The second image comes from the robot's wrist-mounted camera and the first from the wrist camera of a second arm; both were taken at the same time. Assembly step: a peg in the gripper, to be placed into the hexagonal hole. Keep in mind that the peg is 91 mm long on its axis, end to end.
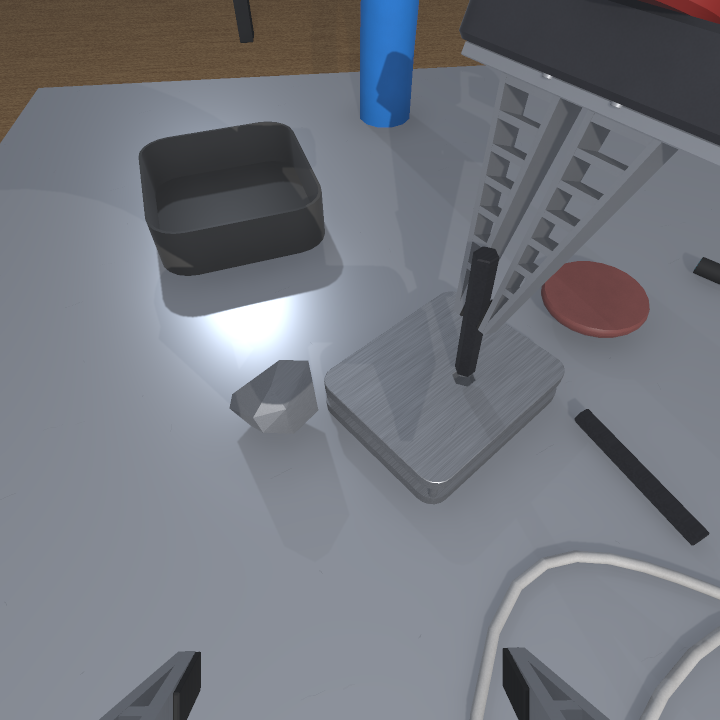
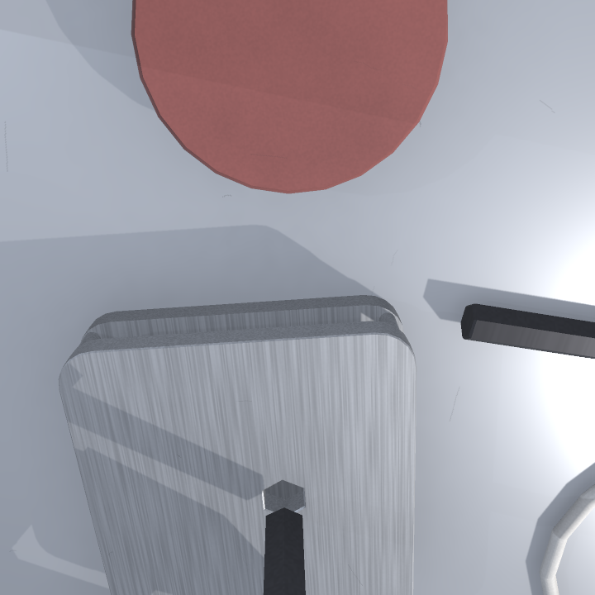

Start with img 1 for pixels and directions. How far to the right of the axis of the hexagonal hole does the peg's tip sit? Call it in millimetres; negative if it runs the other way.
-1
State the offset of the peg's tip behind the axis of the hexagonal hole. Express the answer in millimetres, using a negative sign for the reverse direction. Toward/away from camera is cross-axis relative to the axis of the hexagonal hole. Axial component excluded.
-1
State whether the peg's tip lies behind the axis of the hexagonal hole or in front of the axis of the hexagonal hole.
In front
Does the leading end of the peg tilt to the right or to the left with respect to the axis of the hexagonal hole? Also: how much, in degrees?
1 deg right
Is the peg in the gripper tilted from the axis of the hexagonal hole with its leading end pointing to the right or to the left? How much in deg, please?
1 deg right
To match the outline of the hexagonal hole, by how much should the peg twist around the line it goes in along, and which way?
Anticlockwise, 4°.
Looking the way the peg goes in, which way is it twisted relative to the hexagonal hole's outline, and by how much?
Clockwise, 4°
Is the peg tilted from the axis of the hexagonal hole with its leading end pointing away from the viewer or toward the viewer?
Away
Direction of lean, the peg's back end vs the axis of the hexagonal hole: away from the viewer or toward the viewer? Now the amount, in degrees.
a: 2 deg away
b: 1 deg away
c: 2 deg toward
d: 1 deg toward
c
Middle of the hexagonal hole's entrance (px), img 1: (464, 377)
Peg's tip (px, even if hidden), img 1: (464, 369)
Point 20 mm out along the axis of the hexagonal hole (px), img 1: (468, 356)
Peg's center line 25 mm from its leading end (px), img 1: (469, 343)
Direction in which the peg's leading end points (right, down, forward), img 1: [0.04, 0.62, 0.79]
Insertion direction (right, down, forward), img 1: [0.01, 0.64, 0.77]
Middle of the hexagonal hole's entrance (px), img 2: (283, 499)
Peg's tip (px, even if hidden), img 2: (284, 521)
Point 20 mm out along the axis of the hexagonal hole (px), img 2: (283, 548)
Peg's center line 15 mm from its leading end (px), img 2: (284, 562)
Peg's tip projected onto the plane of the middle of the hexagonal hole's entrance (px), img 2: (284, 501)
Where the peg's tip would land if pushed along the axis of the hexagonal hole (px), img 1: (462, 377)
